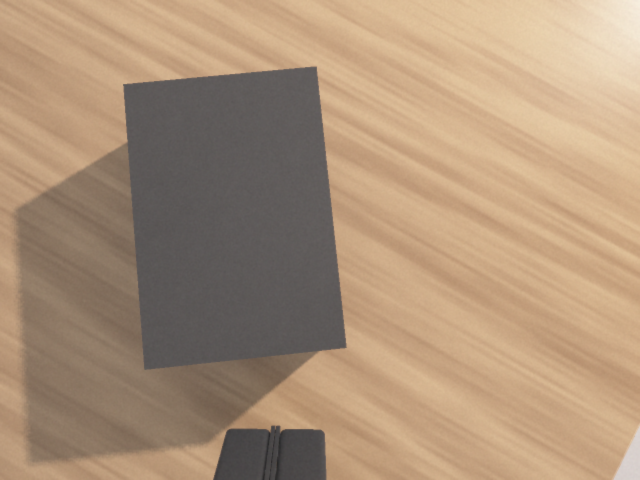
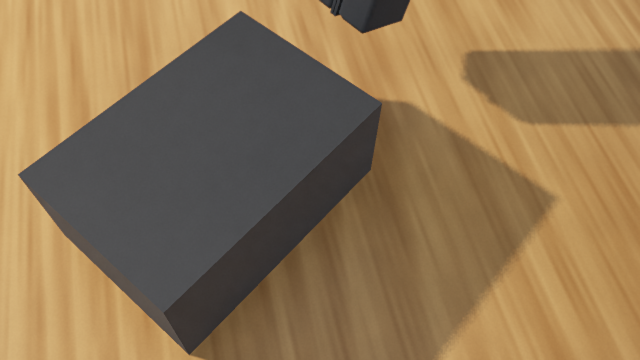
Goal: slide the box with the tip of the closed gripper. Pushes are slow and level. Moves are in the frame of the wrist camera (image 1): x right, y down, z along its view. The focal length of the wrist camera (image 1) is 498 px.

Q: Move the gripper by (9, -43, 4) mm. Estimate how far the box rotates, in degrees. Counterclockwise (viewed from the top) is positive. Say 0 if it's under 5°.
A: 8

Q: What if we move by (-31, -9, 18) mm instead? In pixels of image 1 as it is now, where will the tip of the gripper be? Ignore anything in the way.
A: (192, 407)

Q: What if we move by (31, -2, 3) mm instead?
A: (372, 447)

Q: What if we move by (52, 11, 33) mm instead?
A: (419, 447)

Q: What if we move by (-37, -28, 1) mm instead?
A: (159, 366)
